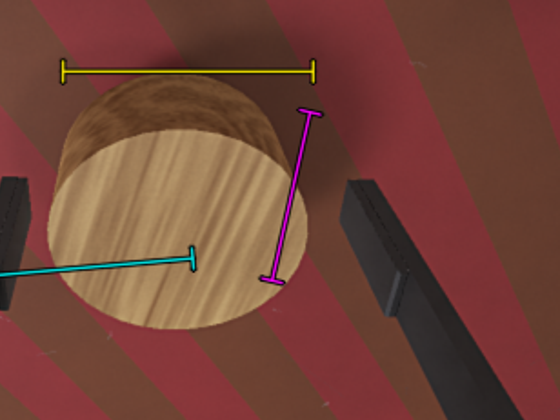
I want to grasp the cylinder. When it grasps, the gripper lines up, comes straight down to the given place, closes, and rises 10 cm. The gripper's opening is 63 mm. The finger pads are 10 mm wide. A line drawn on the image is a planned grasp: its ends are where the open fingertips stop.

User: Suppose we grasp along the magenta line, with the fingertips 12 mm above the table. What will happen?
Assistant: A finger catches its edge, and pushes it aside.
